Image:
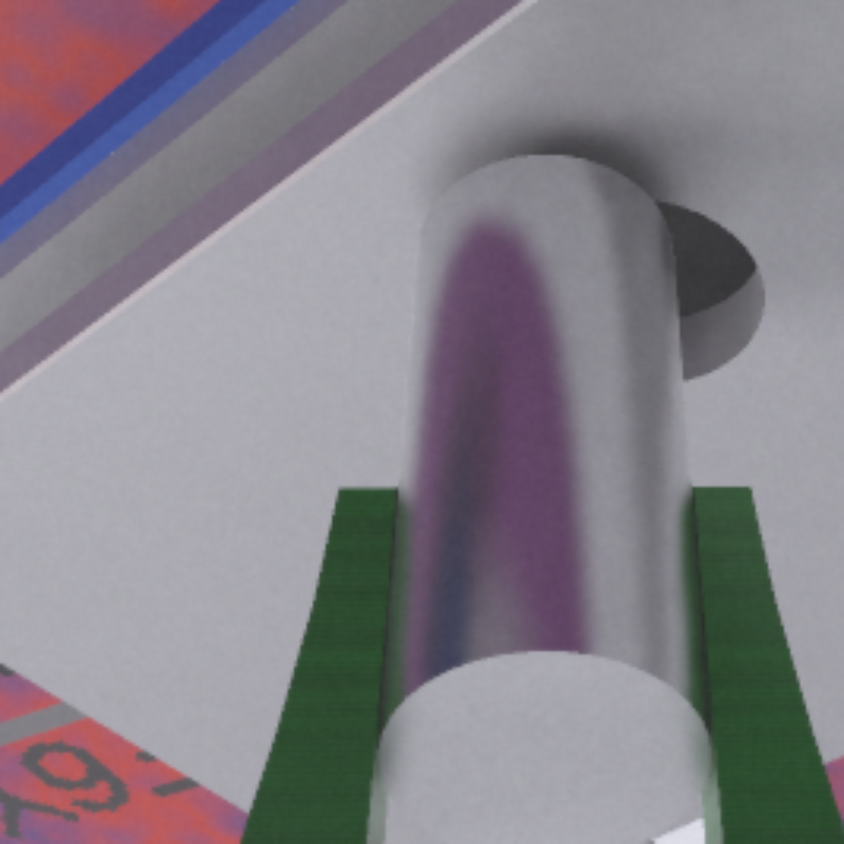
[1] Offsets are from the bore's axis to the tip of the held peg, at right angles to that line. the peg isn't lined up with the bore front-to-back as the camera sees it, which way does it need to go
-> back, away from the camera

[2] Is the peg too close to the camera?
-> Yes.

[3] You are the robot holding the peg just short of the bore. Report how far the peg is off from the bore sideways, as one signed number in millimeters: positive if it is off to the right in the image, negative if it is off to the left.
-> -6.5 mm

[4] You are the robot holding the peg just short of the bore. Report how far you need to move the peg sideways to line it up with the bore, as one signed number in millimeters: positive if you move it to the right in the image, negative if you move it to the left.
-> +6.5 mm

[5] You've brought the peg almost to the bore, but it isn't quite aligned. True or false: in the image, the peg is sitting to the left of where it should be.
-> True

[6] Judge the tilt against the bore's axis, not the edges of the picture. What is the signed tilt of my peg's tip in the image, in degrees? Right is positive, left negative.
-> -5°

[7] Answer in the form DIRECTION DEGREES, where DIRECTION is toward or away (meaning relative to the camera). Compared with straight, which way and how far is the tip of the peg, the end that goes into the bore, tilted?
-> away 4

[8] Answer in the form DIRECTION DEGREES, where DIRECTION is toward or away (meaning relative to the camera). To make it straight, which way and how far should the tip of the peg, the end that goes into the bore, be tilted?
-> toward 4

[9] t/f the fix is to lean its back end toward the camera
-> false
